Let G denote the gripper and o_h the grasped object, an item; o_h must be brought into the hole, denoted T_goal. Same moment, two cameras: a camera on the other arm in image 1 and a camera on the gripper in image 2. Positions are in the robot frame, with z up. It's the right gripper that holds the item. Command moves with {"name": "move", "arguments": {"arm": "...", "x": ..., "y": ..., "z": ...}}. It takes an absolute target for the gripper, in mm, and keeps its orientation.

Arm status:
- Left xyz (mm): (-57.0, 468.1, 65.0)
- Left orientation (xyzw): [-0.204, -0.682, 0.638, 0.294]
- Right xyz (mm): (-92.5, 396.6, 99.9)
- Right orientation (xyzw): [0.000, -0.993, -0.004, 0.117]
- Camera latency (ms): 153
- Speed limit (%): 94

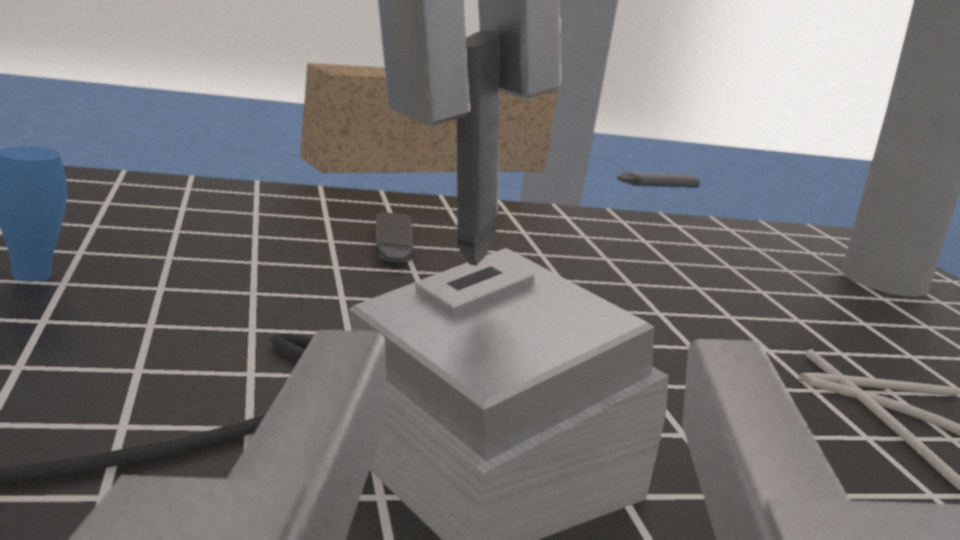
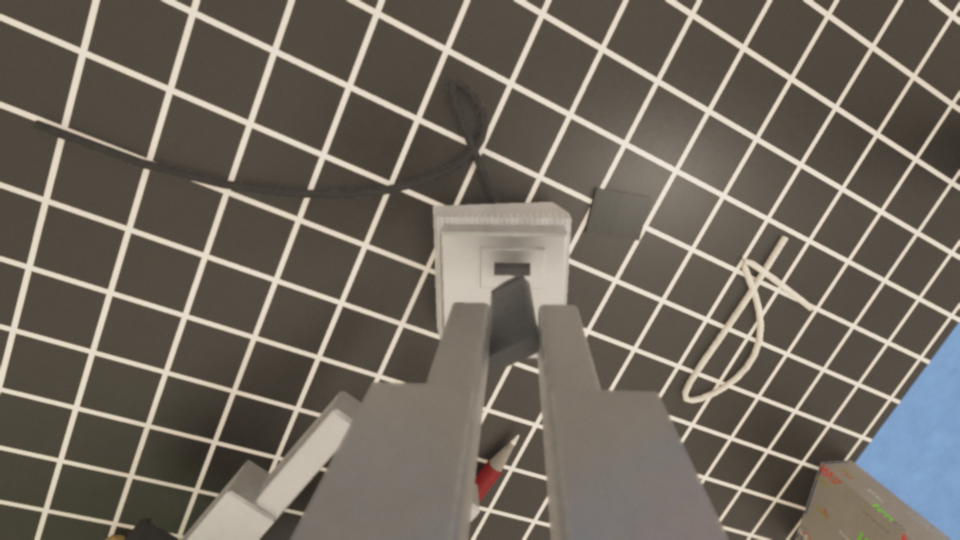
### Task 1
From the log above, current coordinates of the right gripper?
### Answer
(-92.5, 396.6, 99.9)
